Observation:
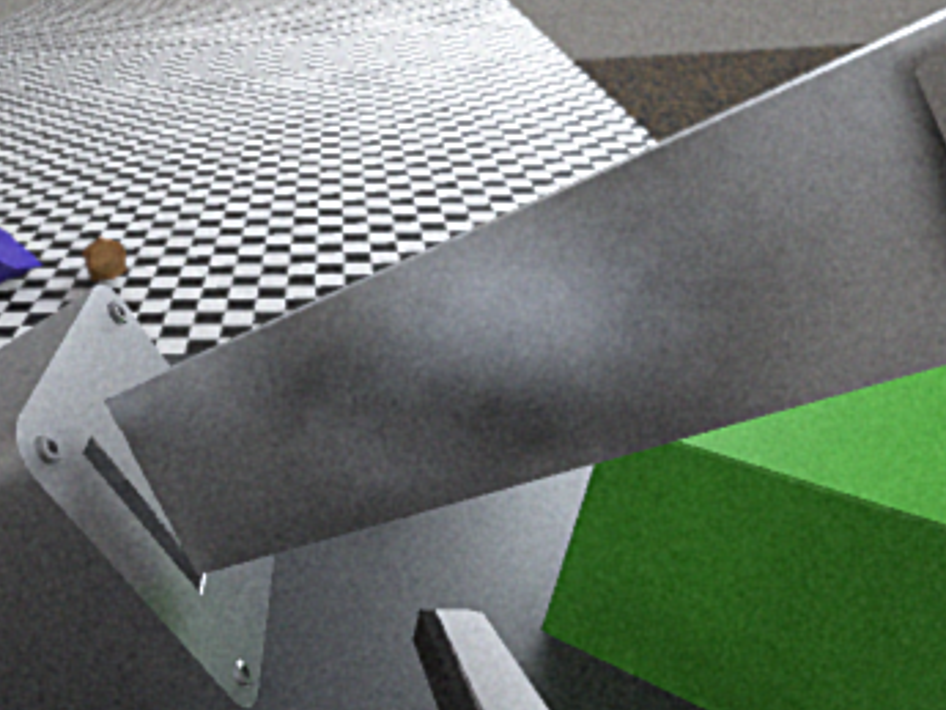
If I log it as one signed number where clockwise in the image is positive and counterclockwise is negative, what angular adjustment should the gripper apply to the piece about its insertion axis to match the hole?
-15°
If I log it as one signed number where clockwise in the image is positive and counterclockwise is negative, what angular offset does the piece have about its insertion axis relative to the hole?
15°
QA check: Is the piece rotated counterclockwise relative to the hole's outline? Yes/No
No
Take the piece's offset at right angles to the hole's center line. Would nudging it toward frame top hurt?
Yes
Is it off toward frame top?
Yes
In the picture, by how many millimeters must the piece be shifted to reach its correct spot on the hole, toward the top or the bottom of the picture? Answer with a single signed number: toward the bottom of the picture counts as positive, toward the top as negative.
+3.7 mm
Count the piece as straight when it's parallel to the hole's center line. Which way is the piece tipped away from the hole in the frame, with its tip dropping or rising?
rising
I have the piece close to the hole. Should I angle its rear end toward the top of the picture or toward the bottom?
Top
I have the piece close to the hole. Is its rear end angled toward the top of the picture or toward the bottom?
Bottom
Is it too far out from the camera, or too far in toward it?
Too far in toward the camera, 1.9 mm.
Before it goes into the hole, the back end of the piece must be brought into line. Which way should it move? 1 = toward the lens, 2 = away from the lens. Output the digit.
2
